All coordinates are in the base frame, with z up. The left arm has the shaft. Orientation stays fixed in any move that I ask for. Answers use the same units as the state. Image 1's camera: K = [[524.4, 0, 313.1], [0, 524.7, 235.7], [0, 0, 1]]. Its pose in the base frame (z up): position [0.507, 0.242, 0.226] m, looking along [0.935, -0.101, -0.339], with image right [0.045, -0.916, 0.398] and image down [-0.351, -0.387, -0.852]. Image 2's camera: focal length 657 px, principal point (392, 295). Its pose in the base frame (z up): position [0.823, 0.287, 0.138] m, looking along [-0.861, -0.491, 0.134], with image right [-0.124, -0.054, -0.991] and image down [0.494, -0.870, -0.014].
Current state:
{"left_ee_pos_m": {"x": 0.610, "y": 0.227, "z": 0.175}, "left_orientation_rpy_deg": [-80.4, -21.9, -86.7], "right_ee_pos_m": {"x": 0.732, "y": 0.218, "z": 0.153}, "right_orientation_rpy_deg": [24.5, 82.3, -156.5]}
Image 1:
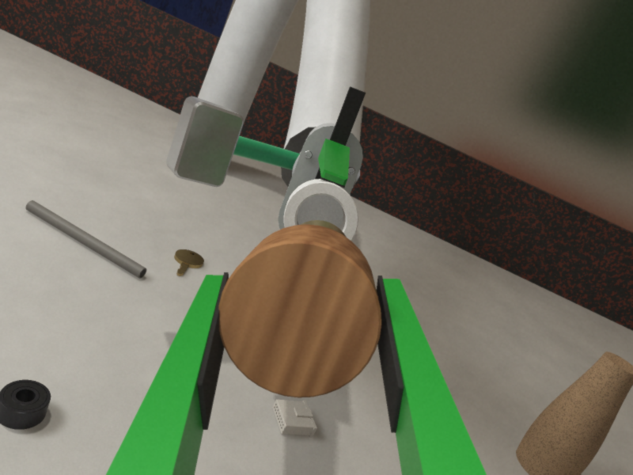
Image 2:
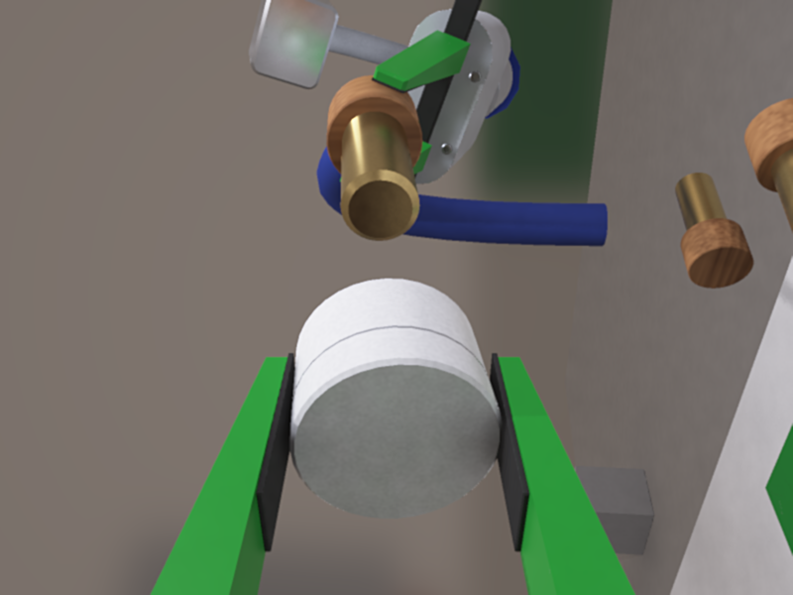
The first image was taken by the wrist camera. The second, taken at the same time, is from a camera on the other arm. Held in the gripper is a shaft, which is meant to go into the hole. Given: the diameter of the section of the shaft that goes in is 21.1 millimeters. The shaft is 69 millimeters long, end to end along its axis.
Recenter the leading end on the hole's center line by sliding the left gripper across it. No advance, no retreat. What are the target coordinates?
{"x": 0.611, "y": 0.225, "z": 0.178}
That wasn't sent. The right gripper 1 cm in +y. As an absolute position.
{"x": 0.732, "y": 0.228, "z": 0.153}
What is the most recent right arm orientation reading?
[24.5, 82.3, -156.5]
